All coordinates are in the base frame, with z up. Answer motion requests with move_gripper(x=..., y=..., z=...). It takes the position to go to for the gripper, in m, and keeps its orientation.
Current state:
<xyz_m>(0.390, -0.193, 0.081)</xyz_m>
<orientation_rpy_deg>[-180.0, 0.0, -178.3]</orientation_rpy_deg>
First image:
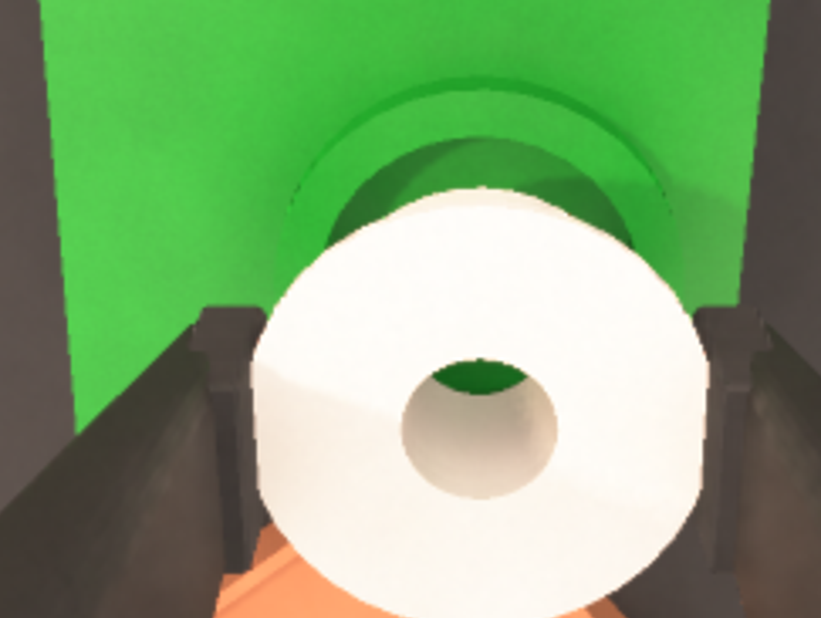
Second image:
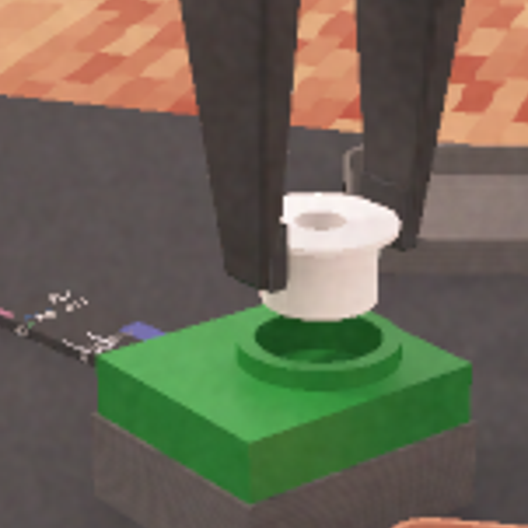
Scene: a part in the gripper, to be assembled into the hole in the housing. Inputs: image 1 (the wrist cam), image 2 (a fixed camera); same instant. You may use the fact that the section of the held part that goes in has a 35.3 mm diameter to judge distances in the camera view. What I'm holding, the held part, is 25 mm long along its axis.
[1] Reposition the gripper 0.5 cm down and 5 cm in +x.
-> move_gripper(x=0.440, y=-0.193, z=0.076)
